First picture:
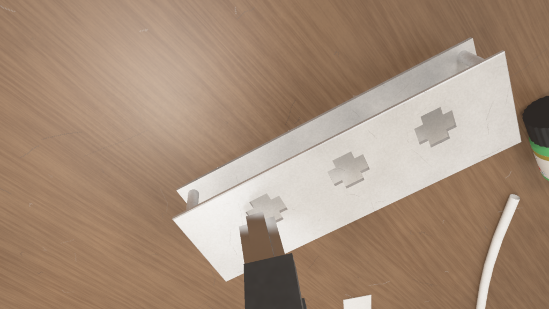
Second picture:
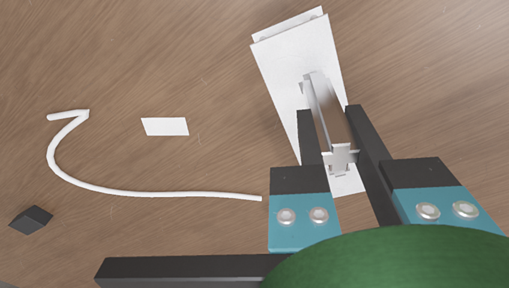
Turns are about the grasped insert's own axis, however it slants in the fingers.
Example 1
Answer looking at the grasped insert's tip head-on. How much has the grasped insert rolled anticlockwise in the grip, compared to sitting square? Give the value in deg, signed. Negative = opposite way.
0

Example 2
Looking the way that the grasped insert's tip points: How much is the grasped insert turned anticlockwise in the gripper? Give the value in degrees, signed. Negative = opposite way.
0
